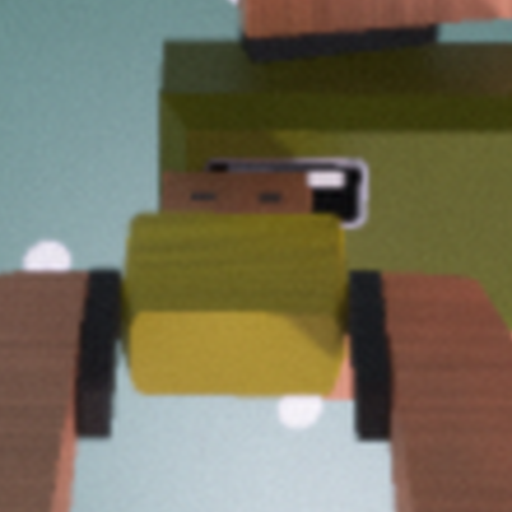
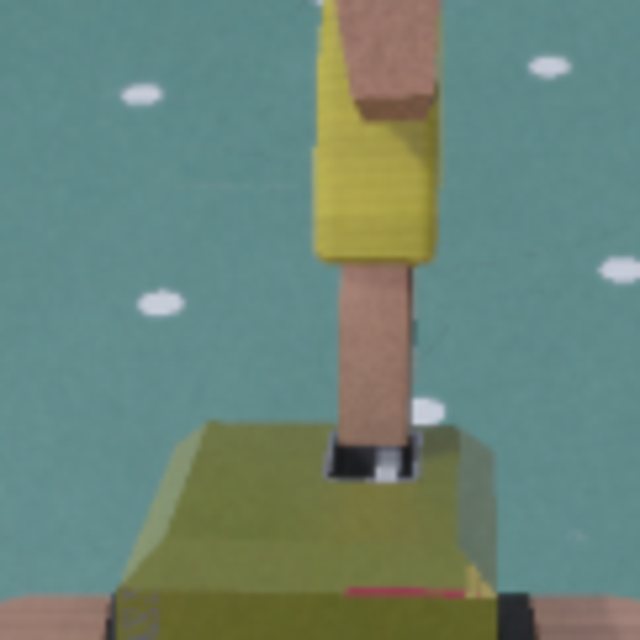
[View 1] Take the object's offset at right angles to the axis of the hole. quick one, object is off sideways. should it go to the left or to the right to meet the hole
to the right
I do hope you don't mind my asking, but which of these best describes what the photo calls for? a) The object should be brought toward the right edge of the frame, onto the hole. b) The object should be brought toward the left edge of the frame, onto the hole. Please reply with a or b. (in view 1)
a
